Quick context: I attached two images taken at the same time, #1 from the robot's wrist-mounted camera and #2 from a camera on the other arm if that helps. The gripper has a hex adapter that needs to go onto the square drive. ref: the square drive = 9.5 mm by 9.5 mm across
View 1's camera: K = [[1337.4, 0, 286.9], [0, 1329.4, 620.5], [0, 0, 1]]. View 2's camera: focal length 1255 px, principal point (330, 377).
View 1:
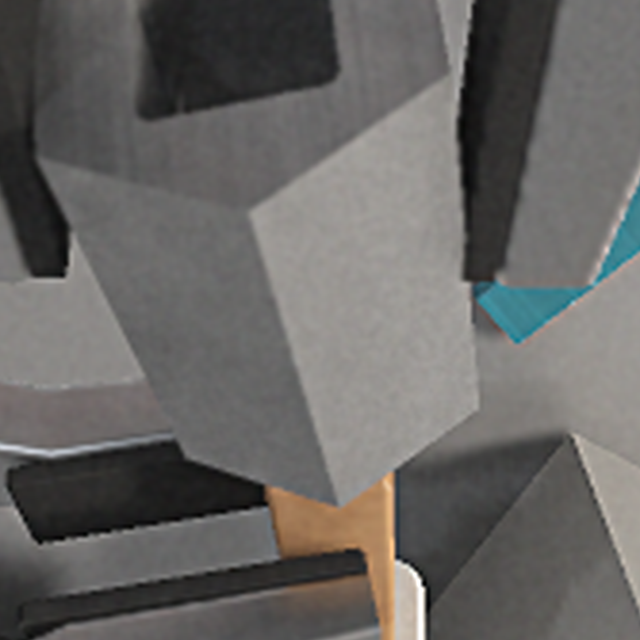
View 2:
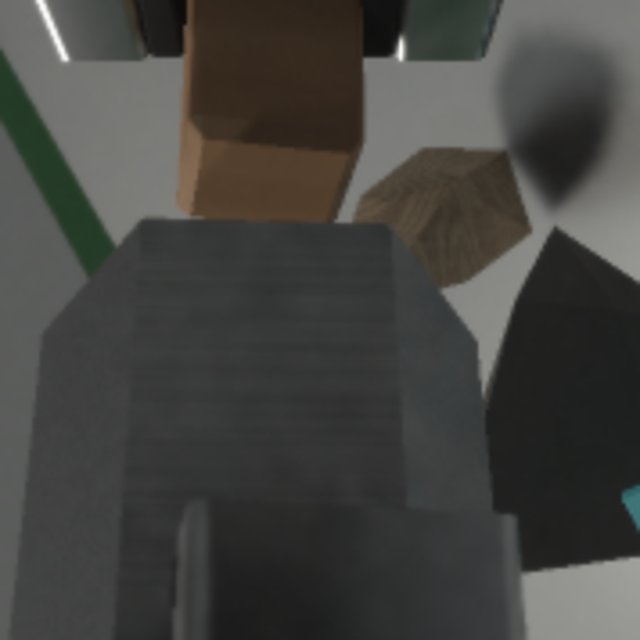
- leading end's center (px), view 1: (322, 364)
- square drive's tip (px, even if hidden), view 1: (328, 430)
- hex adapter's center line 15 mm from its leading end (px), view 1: (283, 222)
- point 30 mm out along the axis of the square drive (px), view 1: (300, 145)
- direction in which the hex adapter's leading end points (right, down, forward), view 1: [0.17, 0.38, 0.91]
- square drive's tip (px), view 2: (266, 186)
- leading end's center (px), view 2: (262, 331)
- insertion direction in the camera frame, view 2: [-0.01, -0.91, 0.42]
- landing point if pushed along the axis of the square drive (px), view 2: (265, 187)
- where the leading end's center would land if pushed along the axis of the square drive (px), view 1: (329, 432)
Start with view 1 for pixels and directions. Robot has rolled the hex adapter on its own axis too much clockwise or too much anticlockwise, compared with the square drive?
anticlockwise
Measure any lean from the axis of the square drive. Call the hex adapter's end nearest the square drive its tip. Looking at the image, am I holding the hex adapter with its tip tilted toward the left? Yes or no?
No
